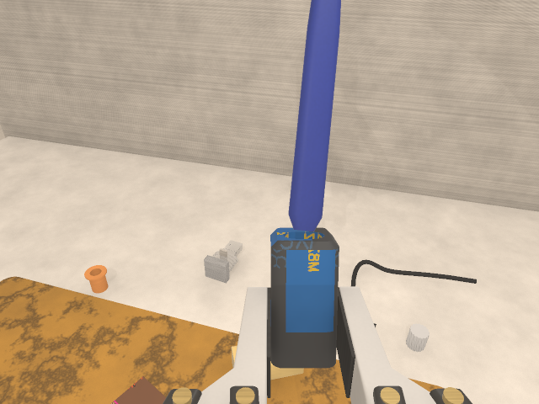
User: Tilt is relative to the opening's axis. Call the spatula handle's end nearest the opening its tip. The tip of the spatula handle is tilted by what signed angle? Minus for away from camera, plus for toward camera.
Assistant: +14°

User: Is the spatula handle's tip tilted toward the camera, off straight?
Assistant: Yes.

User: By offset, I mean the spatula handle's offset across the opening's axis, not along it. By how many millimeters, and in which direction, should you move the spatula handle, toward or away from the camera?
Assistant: 25 mm away from the camera

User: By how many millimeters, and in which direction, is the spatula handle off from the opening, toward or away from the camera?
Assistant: 25 mm toward the camera

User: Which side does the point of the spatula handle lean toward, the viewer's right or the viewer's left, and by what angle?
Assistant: The viewer's left, 5°

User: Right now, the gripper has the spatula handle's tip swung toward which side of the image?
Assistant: Left

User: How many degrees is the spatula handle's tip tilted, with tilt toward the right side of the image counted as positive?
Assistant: -5°
